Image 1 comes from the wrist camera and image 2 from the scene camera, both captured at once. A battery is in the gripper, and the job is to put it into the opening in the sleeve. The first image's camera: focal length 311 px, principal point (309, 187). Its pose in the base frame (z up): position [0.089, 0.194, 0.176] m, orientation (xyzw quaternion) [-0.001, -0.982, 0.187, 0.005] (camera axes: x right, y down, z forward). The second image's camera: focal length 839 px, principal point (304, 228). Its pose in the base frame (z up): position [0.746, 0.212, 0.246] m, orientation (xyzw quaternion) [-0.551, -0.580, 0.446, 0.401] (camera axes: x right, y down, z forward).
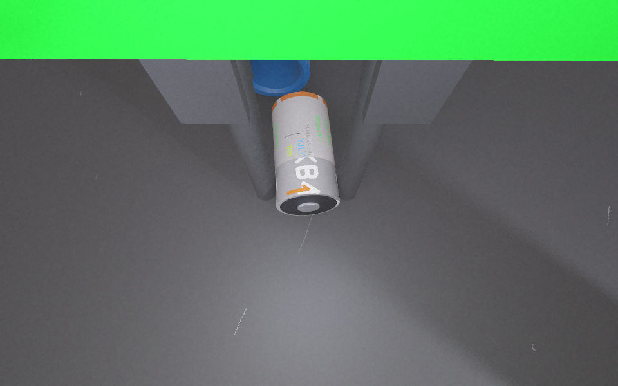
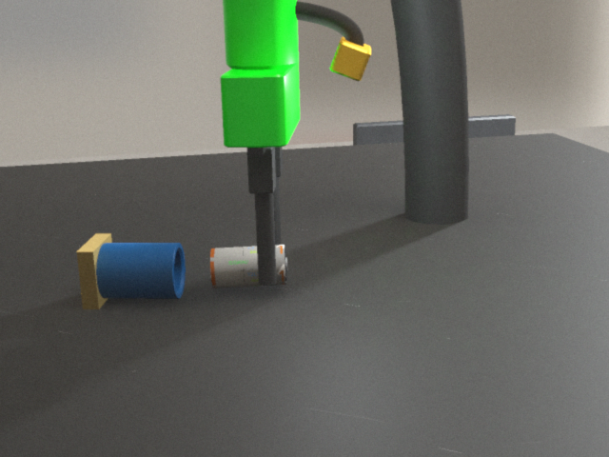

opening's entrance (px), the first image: (273, 73)
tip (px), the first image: (299, 109)
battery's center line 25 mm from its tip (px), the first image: (303, 146)
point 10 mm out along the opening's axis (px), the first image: (272, 86)
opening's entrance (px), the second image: (179, 270)
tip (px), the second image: (212, 268)
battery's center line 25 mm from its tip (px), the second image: (242, 266)
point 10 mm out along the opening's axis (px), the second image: (191, 270)
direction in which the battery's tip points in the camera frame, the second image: [-1.00, 0.05, 0.00]
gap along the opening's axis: 24 mm
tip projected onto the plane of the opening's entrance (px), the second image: (183, 268)
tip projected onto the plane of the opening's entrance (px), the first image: (299, 77)
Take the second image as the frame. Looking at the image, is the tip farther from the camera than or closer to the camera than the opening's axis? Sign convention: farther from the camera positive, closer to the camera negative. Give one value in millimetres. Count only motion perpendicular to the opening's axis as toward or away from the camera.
17
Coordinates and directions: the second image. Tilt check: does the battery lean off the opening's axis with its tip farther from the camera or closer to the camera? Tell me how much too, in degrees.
4.0° closer
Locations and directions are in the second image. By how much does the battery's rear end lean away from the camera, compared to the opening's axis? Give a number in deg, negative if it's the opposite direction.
4.0
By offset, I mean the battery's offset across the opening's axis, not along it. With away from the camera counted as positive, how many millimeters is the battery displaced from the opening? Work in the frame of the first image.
2 mm
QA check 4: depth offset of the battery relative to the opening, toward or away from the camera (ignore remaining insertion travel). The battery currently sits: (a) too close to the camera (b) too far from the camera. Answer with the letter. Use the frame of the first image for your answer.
b
